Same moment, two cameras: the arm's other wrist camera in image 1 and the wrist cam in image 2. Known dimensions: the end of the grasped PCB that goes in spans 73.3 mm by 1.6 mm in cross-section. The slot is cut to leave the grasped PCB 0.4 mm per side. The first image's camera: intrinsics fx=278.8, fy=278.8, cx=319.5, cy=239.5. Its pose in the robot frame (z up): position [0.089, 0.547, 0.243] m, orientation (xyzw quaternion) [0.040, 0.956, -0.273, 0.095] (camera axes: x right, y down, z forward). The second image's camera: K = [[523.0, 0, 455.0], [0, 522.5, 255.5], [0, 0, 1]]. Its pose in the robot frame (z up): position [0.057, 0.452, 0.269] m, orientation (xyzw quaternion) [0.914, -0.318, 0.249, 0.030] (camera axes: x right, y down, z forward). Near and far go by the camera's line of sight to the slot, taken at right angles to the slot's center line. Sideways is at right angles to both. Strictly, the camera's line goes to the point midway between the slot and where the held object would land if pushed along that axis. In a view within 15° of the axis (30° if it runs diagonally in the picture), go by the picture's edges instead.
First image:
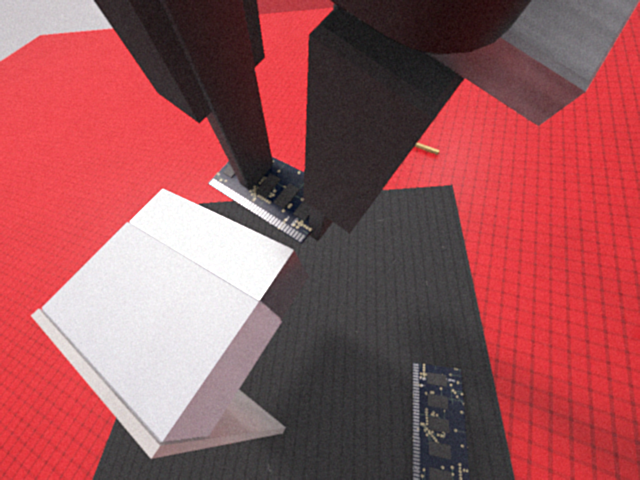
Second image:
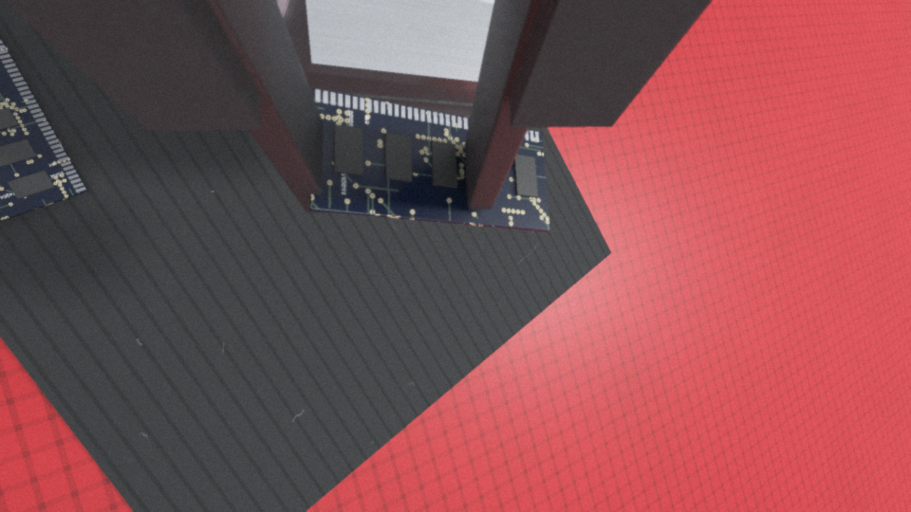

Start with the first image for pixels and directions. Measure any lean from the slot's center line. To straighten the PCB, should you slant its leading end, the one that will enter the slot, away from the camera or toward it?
toward
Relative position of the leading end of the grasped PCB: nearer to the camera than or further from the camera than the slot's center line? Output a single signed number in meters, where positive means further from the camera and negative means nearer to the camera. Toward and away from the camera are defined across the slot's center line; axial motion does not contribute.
-0.016
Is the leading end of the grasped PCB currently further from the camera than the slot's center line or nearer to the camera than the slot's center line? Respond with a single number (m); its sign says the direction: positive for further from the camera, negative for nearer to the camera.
-0.016
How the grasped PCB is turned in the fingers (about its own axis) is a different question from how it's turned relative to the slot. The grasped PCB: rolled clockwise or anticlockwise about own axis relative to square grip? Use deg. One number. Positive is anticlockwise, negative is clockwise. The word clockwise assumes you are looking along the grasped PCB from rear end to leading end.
-22
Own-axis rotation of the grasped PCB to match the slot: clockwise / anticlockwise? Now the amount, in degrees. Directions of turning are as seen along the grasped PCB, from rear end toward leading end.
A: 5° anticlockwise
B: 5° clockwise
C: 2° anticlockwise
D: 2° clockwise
D
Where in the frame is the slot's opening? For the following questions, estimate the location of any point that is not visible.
(242, 237)
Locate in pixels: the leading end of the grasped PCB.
(249, 210)
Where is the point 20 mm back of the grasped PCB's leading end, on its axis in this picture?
(273, 182)
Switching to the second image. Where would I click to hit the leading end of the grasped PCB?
(438, 112)
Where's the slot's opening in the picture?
(430, 101)
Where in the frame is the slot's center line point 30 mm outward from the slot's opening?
(440, 190)
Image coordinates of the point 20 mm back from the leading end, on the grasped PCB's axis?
(440, 176)
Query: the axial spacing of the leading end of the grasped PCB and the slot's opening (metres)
0.010
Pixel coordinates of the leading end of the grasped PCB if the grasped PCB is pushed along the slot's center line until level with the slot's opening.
(434, 79)
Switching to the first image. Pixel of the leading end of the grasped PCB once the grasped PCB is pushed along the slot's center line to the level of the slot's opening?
(238, 225)
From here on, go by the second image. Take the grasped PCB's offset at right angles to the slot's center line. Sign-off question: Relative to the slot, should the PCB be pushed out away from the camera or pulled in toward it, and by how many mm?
Out away from the camera, 17 mm
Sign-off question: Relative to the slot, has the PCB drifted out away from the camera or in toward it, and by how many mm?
In toward the camera, 17 mm
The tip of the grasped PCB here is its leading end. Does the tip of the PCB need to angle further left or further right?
Further left
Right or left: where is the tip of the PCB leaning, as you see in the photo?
right
